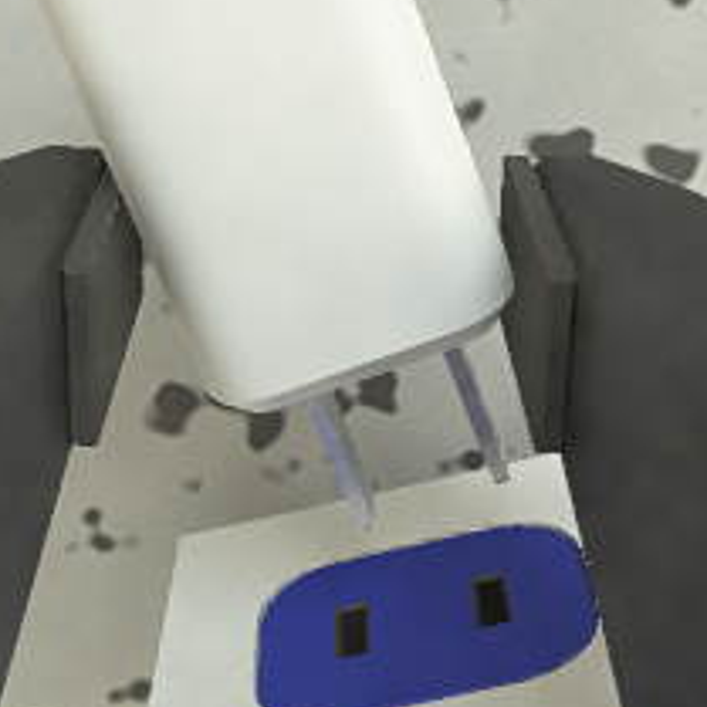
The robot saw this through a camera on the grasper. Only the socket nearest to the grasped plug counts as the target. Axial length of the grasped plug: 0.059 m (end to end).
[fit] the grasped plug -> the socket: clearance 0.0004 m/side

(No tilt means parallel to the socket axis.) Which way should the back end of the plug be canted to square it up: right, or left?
It should be canted right.
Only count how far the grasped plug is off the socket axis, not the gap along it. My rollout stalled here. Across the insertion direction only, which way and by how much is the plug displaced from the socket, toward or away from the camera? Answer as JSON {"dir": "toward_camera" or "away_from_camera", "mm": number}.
{"dir": "away_from_camera", "mm": 3.9}
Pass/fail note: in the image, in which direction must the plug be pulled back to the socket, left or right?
Left
